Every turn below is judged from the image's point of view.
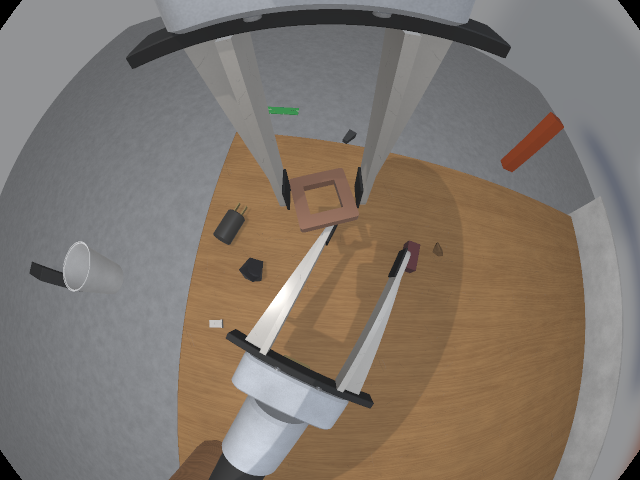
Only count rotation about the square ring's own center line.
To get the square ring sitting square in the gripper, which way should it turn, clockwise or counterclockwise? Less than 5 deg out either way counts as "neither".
clockwise
